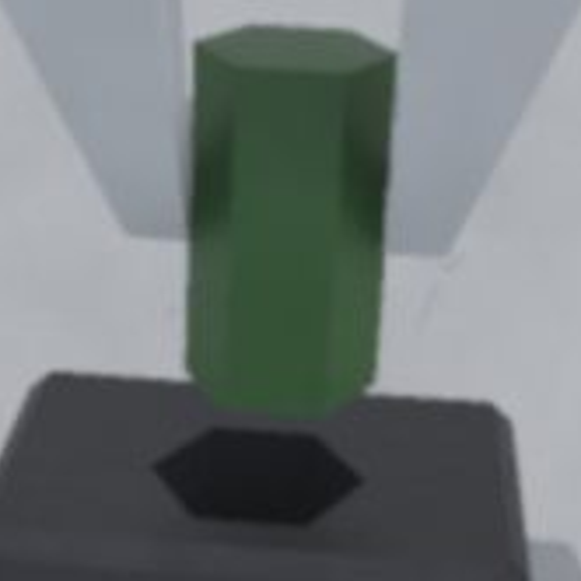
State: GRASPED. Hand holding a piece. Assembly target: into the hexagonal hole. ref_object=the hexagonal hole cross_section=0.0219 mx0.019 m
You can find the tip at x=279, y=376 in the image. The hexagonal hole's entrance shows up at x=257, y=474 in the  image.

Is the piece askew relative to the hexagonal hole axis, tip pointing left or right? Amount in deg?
Left, 0.1 degrees
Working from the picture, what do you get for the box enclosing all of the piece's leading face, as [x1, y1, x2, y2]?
[188, 340, 370, 416]
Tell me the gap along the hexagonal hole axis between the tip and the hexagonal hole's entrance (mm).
11 mm
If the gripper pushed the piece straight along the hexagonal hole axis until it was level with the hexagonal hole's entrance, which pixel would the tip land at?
x=274, y=475
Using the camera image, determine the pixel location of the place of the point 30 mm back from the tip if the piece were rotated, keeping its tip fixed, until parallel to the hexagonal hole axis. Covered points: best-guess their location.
x=294, y=80
